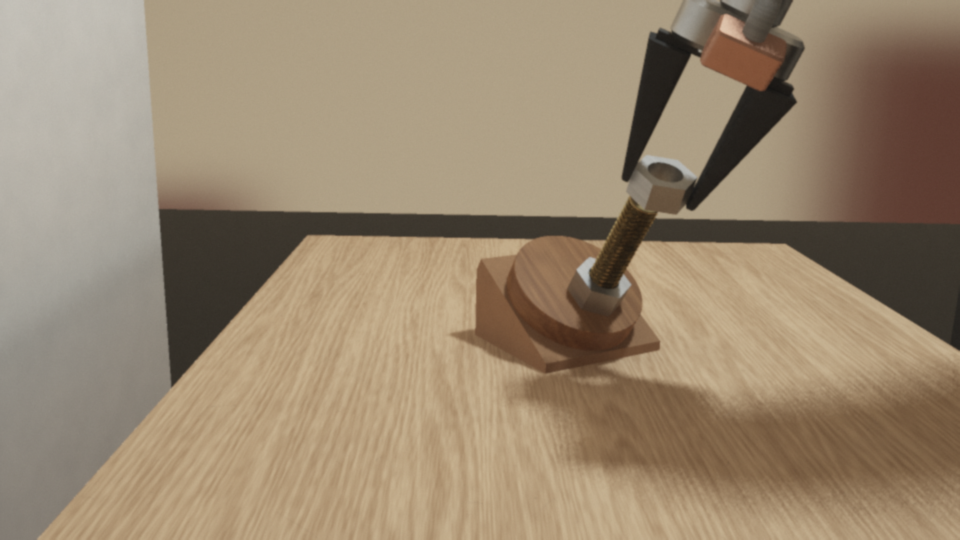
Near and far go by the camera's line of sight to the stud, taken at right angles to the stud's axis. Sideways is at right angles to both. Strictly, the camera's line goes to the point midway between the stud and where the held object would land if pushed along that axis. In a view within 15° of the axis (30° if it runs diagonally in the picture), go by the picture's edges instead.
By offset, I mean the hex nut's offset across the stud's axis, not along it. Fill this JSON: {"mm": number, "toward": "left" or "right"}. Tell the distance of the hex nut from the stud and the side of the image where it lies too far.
{"mm": 5.7, "toward": "right"}
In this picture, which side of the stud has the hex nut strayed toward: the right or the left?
It has strayed toward the right.
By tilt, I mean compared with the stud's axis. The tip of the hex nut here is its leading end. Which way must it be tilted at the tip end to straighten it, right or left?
left
